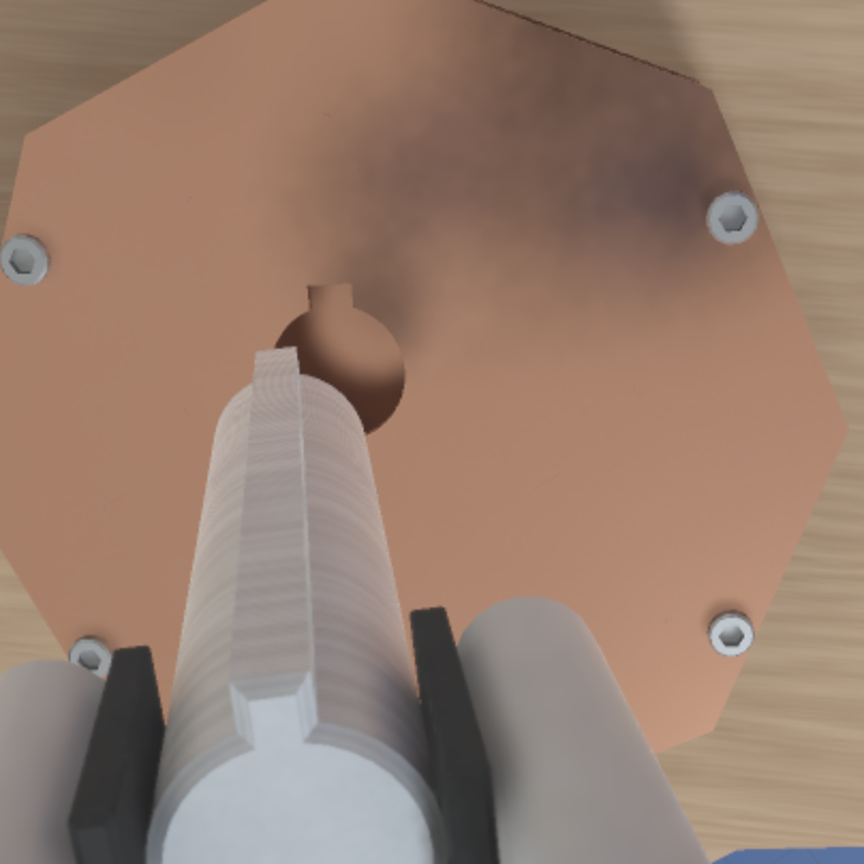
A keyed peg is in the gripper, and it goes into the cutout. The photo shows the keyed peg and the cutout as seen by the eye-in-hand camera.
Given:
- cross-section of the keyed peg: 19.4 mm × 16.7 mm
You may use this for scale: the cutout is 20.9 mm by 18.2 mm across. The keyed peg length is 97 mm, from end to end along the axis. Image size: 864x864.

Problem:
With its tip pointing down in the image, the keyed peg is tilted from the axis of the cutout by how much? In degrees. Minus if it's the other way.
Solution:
1.1
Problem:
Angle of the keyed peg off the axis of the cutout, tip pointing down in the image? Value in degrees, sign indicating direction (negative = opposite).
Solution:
1.1
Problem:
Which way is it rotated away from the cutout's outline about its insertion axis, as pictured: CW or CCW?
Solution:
CCW
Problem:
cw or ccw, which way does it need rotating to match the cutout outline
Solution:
cw
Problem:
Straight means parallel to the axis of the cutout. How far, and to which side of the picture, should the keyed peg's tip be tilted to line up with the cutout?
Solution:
9.3° to the right
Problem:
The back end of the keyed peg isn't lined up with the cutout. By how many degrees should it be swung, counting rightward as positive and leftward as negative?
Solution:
-9.3°
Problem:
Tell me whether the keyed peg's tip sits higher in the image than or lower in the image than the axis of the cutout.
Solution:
Higher
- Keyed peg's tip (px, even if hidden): [290, 447]
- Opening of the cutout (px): [337, 374]
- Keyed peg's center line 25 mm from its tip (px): [291, 508]
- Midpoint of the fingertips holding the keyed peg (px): [300, 755]
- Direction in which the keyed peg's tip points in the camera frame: [-0.10, -0.38, 0.92]
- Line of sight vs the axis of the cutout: 14.4°
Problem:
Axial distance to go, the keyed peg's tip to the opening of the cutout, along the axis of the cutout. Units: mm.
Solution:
Hard to tell from nearly end-on: probably 37 to 60 mm. A look from the side would help.
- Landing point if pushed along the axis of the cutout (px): [337, 369]
